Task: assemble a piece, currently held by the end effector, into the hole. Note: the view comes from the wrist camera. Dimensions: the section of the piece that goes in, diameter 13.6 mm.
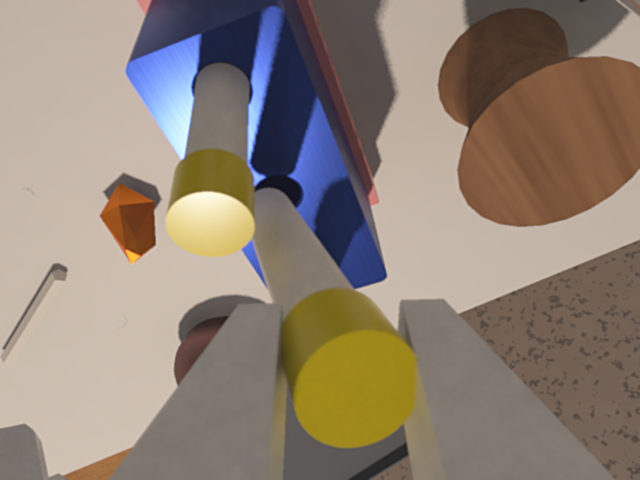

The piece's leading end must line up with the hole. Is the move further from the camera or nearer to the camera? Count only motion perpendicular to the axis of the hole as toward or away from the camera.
Further

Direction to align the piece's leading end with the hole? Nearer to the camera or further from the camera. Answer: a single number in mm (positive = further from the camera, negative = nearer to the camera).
3

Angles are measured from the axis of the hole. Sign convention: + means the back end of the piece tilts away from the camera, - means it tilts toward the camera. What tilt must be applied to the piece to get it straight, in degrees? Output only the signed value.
+27

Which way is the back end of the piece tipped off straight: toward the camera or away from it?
The back end is tipped toward the camera.

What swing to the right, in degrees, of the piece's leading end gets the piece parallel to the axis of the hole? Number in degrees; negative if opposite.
7

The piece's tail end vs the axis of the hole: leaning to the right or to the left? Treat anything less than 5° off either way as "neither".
Right

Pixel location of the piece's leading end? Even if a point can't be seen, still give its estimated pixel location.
[267, 211]

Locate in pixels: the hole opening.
[278, 195]

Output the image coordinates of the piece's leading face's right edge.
[289, 209]

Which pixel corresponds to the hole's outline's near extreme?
[277, 176]

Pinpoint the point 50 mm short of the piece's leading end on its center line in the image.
[298, 271]

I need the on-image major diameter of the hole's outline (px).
47 px

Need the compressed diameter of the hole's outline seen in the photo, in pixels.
36 px

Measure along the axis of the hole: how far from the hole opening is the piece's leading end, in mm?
11 mm

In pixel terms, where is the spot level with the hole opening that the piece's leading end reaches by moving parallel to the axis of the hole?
[267, 187]
